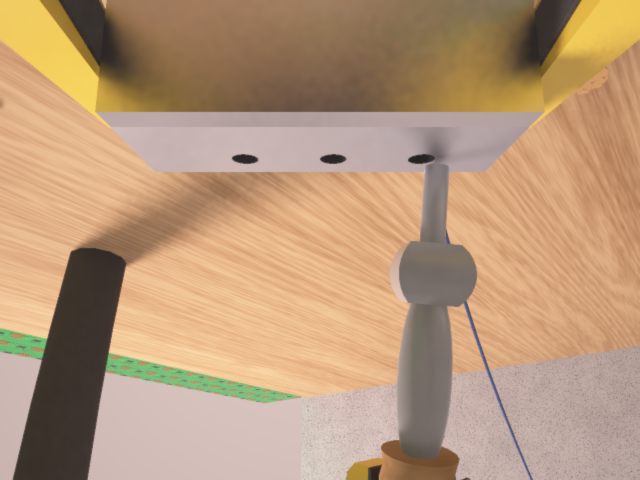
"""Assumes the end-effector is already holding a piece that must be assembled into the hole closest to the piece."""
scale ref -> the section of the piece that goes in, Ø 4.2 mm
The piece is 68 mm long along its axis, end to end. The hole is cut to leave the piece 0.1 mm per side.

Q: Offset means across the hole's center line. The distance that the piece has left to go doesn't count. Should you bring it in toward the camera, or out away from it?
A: In toward the camera
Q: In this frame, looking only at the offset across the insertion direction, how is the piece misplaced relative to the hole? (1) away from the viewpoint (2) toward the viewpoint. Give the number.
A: 1
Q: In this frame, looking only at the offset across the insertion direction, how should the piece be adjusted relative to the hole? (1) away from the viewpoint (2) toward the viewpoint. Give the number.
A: 2
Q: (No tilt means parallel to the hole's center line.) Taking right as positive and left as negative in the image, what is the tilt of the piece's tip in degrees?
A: 6°
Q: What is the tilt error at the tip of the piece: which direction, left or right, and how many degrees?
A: Right, 6°
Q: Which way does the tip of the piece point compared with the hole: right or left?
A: Right
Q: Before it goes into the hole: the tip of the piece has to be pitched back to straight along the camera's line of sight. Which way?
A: Away from the lens
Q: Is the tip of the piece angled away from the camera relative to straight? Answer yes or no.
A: no
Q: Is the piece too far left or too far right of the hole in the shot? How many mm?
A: Right, 3 mm
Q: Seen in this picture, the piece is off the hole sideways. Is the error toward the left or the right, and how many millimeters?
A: Toward the right, 3 mm
